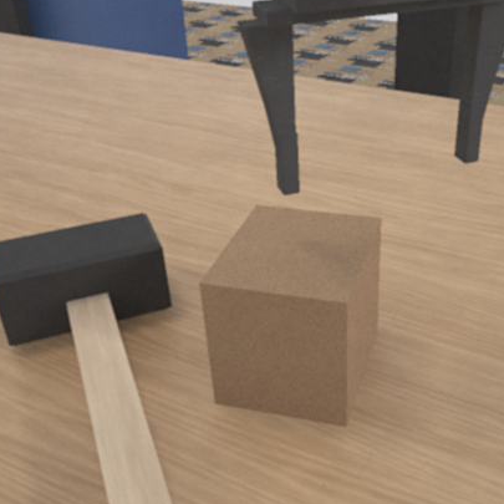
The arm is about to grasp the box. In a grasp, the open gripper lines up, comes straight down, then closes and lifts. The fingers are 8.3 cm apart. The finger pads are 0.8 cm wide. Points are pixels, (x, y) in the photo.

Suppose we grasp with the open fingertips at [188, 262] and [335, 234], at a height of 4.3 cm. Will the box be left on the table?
Yes
